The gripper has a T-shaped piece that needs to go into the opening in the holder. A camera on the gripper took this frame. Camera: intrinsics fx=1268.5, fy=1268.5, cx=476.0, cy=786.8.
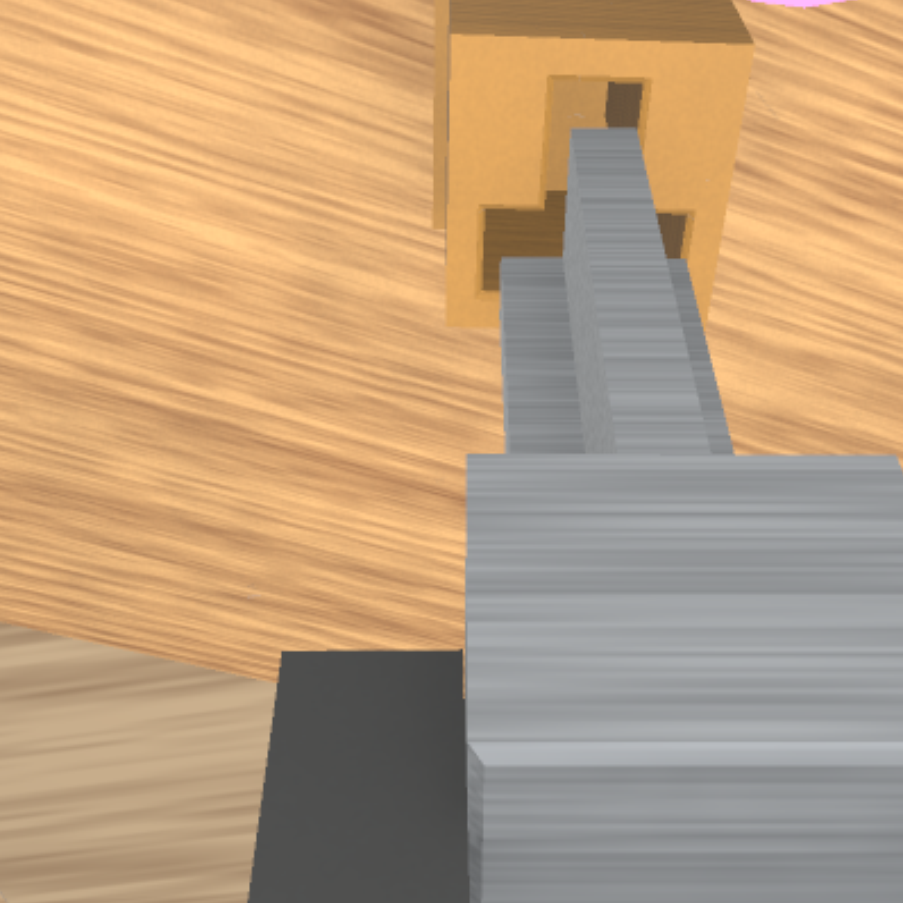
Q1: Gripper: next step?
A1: It's lined up and straight, so guide it straight in.
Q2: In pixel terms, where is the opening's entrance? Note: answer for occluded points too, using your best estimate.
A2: [588, 196]
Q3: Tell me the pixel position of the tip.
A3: [595, 227]
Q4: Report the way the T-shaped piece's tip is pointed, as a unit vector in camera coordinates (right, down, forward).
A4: [-0.01, -0.75, 0.66]
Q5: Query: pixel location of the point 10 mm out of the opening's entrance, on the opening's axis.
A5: [594, 229]
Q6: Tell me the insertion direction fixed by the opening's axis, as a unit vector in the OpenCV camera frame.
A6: [-0.02, -0.72, 0.69]
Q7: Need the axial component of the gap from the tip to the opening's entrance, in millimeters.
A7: 10
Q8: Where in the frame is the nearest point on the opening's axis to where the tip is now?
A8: [594, 227]
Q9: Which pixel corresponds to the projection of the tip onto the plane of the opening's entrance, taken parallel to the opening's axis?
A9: [589, 196]
